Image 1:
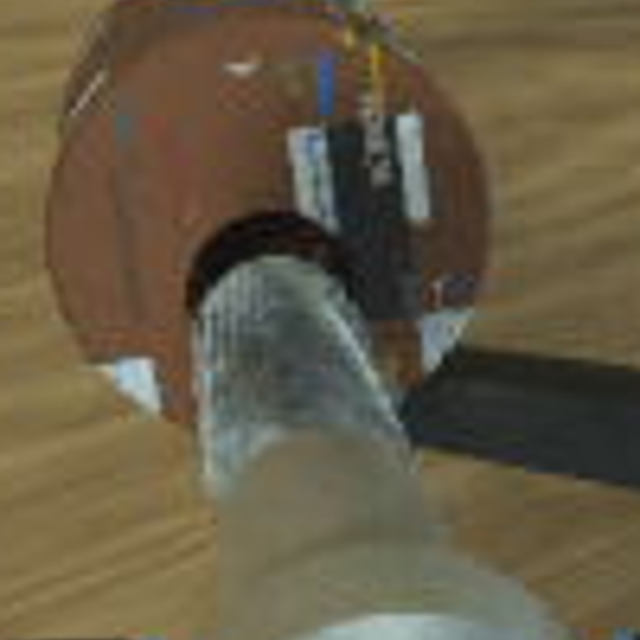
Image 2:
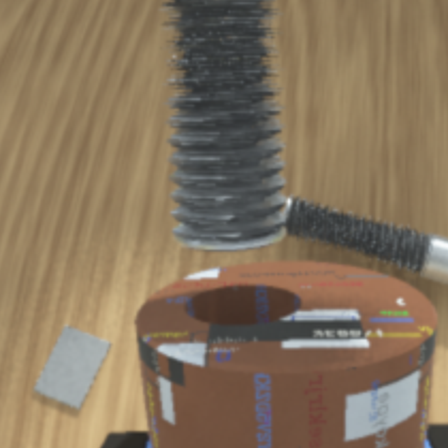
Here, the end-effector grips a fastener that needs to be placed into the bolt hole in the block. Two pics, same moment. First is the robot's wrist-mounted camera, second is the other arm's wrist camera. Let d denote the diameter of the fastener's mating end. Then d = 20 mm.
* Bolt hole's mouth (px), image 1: [272, 294]
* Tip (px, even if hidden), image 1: [276, 336]
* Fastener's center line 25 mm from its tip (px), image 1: [292, 402]
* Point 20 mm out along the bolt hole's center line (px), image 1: [284, 339]
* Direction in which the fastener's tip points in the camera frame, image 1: [-0.09, -0.49, 0.87]
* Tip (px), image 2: [230, 237]
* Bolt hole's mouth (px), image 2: [243, 303]
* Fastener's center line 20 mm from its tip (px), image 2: [225, 123]
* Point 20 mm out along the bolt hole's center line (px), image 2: [238, 193]
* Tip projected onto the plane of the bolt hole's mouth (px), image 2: [233, 302]
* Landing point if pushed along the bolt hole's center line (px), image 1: [269, 309]
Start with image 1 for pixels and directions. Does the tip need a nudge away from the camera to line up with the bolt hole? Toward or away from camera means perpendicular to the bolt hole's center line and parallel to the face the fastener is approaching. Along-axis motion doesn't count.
No
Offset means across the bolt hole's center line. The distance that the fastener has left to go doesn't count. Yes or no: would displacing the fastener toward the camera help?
Yes
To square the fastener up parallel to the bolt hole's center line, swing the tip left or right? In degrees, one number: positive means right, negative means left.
0
